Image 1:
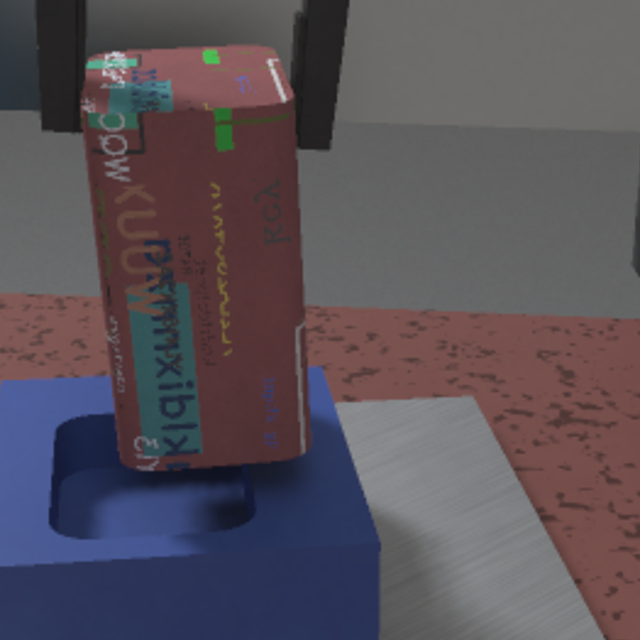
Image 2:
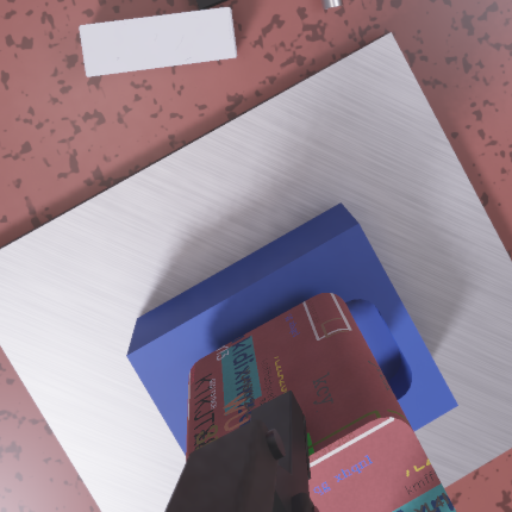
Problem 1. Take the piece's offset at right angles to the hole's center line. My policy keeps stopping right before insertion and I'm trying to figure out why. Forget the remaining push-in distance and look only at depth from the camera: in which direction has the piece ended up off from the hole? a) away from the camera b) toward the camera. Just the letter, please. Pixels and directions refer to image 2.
b

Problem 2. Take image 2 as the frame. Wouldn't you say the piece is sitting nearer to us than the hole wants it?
Yes

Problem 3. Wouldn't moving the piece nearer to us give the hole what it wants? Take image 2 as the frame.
No

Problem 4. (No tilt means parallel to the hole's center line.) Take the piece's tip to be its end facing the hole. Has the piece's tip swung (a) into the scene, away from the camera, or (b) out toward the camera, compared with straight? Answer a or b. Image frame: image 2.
b

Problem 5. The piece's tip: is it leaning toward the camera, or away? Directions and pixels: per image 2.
toward

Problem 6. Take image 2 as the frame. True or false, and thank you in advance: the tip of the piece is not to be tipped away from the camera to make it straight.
False

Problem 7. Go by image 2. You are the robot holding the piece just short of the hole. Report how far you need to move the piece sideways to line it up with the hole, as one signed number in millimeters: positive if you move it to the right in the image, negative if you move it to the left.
+11 mm

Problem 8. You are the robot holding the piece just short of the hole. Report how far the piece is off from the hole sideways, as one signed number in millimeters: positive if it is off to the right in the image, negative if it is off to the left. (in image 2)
-11 mm

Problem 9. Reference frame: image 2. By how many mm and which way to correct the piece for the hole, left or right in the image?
11 mm right
